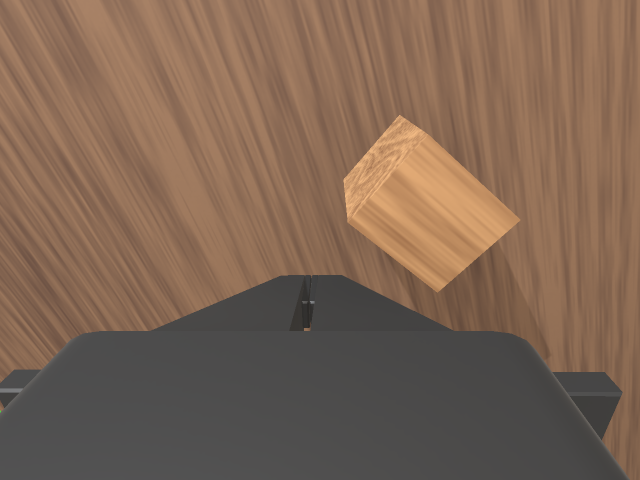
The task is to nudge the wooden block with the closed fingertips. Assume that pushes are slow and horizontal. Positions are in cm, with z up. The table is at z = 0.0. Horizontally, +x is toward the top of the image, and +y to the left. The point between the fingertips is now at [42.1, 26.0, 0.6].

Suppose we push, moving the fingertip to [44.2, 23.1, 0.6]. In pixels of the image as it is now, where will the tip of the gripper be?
[410, 227]

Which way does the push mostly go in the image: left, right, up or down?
right

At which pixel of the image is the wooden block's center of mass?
[416, 196]

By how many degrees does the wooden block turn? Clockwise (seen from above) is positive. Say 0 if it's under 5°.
-40

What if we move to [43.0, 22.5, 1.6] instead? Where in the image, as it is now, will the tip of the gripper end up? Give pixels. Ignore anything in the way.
[433, 279]

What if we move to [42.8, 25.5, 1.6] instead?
[327, 284]

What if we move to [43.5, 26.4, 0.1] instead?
[298, 241]
